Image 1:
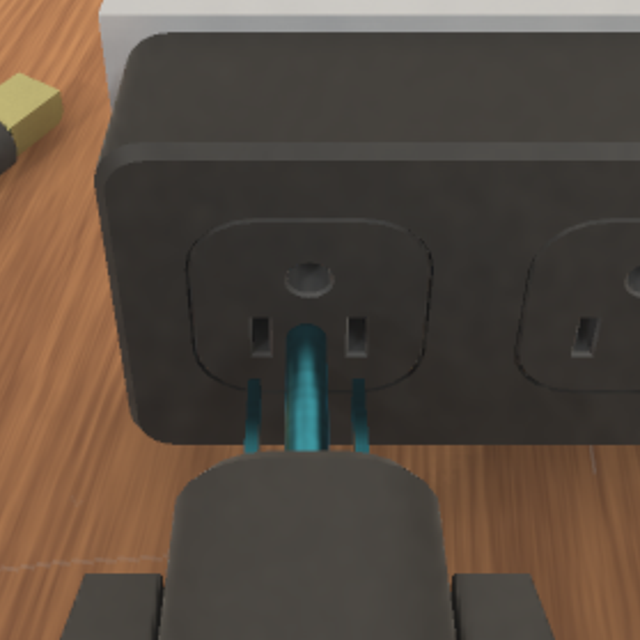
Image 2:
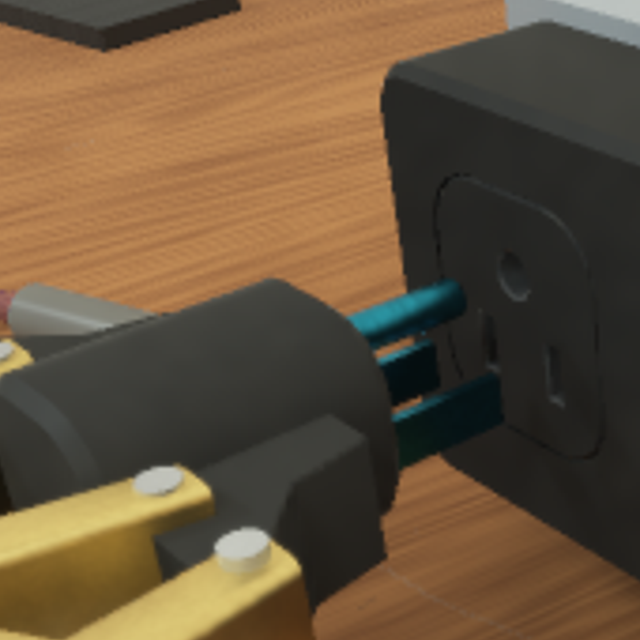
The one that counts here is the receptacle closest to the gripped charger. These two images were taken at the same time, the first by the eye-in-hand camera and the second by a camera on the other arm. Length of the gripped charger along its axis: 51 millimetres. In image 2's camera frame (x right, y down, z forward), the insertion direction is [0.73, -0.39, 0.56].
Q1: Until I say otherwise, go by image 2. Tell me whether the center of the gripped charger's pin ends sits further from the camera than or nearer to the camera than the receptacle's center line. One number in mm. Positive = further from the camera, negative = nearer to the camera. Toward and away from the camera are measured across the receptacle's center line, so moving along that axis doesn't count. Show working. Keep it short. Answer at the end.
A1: Image 2: leading end at (462, 341), receptacle at (516, 320)
Image 1: leading end at (306, 365), receptacle at (309, 311)
Let g be the gap along the axis, d the offset away from image 2's camera, and s the offset downward in image 2
s ≈ -0.2 mm
In image 2 it looks 6.8 mm out along the axis: 0.85 g + 0.52 d = 6.8
In image 1 it looks -0.3 mm across the axis (right is positive): -0.86 d + 0.51 s = -0.3
Solving: g = 7.9 mm, d = 0.2 mm
=> +0.2
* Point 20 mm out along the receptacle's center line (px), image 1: (309, 464)
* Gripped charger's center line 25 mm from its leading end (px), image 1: (307, 593)
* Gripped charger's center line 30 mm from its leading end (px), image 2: (238, 434)
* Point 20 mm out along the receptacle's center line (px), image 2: (378, 378)
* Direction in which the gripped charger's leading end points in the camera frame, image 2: [0.73, -0.39, 0.57]
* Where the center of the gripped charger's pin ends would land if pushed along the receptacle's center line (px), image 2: (515, 319)
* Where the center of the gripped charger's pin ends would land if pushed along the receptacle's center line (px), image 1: (306, 311)
